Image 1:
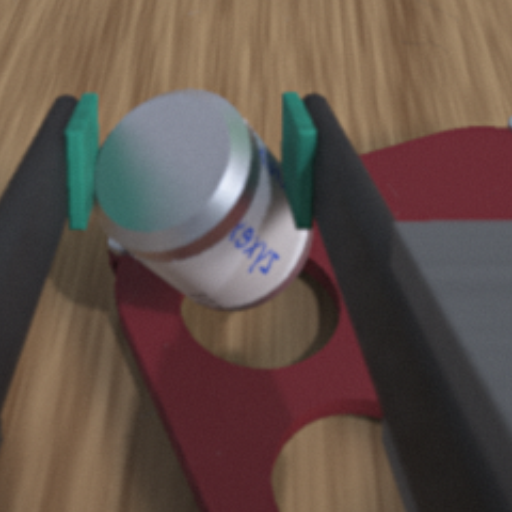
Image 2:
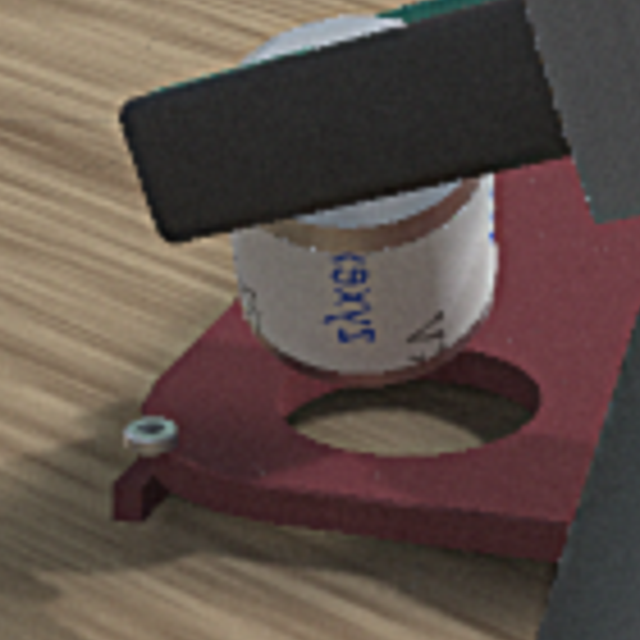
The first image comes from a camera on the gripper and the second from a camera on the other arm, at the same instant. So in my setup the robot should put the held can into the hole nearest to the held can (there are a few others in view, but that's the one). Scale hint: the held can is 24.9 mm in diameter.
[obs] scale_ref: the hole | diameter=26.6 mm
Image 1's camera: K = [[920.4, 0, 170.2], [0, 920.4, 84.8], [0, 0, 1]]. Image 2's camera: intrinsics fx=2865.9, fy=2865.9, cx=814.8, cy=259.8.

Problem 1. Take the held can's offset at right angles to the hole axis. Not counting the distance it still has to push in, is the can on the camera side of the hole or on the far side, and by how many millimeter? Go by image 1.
On the far side, 2.3 mm.

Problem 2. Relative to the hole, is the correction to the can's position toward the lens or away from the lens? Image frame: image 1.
Toward the lens

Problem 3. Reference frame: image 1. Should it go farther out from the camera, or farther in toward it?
Farther in toward the camera, 2.3 mm.

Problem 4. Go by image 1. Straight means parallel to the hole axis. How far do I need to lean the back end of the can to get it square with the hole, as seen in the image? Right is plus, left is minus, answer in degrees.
23°

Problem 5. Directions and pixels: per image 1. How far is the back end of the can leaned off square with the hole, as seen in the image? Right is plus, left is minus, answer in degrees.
-23°

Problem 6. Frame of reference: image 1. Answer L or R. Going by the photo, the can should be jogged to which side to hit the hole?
R

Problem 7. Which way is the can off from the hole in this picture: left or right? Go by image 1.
left

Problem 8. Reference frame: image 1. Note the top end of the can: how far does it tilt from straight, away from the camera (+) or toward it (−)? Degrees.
-22°

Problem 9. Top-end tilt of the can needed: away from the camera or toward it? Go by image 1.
The top end needs tilting 22° away from the camera.
